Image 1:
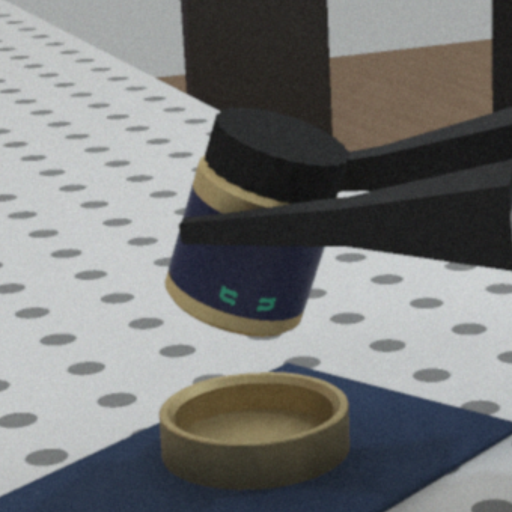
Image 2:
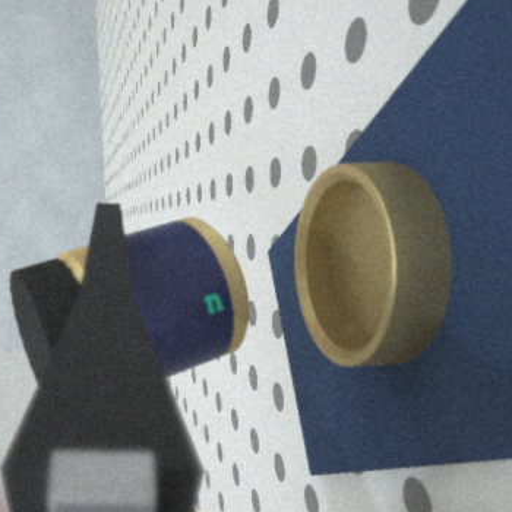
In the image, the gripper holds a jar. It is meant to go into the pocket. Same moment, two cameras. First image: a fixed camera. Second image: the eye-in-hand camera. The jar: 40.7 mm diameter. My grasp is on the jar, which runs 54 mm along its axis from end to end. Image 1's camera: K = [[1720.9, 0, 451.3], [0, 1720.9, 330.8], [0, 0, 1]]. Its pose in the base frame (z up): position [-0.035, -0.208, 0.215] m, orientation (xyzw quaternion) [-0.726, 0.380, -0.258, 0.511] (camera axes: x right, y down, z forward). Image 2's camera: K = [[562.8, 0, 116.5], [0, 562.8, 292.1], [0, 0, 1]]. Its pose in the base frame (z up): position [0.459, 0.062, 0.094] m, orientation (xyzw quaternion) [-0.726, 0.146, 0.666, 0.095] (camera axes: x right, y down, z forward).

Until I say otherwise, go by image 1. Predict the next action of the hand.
Swing the jar's back end 18 degrees left and 6 degrees away from the camera, pivoting on its leading end. Move the jar 0.47 cm right and 0.59 cm away from the camera. Then slide it straight in.
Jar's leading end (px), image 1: (231, 305)
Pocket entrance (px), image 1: (254, 406)
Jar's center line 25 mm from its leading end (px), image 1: (255, 228)
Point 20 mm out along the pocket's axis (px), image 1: (250, 343)
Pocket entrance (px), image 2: (335, 266)
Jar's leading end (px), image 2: (210, 284)
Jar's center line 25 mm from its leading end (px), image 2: (133, 309)
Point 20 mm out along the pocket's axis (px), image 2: (266, 270)
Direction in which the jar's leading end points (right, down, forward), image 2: [0.90, -0.29, 0.32]
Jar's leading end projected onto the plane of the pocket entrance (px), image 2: (324, 277)
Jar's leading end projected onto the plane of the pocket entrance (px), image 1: (238, 414)
